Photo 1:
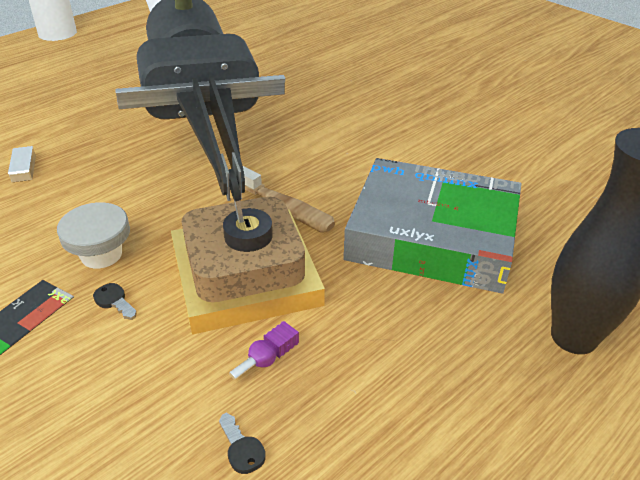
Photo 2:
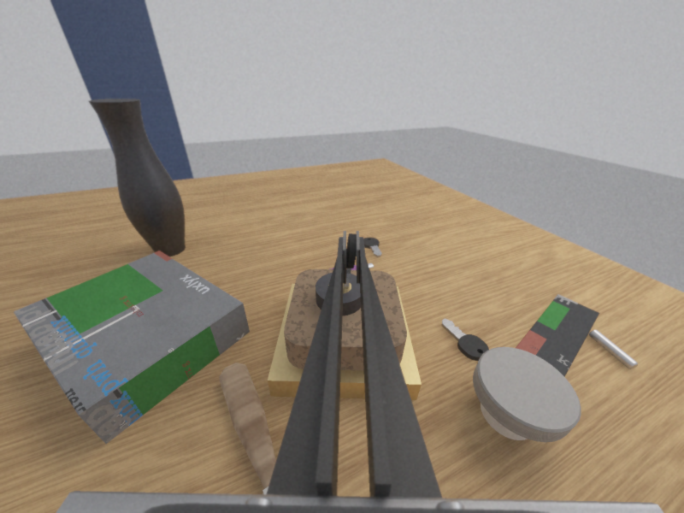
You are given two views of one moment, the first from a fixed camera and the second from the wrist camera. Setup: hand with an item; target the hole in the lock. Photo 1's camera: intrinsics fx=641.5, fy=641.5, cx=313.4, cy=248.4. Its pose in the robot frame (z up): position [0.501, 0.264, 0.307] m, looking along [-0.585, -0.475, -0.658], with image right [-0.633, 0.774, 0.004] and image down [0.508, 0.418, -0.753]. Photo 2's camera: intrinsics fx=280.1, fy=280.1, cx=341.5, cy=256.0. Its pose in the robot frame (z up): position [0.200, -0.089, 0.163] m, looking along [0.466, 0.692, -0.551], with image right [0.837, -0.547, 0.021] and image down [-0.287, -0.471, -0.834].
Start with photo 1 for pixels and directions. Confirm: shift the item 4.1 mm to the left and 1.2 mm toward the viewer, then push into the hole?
Not yet. That move goes the wrong way. Tilt the item's top 5° to the right, pivoting on its tip. Shift the item 4.1 mm to the right and 1.2 mm toward the viewer. Then slide it straight in.
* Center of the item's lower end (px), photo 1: (240, 221)
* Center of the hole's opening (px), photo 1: (247, 223)
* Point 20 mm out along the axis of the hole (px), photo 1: (245, 198)
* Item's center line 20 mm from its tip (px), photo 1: (235, 196)
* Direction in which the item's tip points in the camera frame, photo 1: [0.08, 0.76, 0.64]
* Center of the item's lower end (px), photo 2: (345, 287)
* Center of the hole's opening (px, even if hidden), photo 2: (339, 286)
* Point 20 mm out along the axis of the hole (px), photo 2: (340, 260)
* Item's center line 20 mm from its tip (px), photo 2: (349, 262)
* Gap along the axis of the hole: 0.6 mm
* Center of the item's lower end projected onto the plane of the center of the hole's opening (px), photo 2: (345, 288)
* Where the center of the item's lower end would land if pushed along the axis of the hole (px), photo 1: (241, 222)
